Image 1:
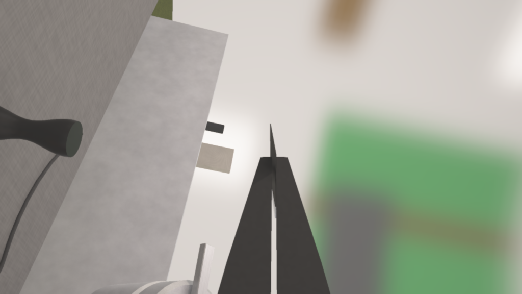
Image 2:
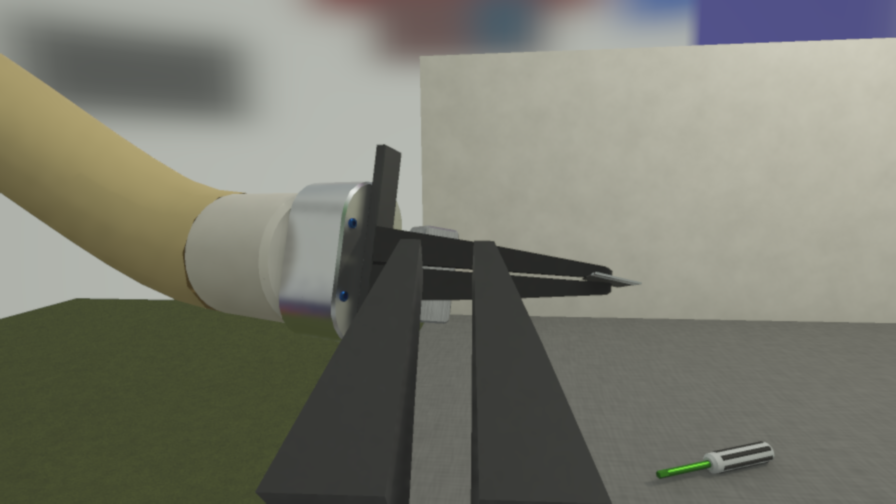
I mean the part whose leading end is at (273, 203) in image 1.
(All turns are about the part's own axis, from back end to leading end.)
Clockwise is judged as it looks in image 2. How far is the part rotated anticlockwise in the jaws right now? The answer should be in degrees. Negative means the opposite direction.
-8
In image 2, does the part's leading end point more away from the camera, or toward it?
toward
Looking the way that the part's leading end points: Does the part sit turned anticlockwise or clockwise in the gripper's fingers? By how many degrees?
anticlockwise, 8°
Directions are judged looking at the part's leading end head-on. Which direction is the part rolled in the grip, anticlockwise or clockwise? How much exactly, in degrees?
clockwise, 8°
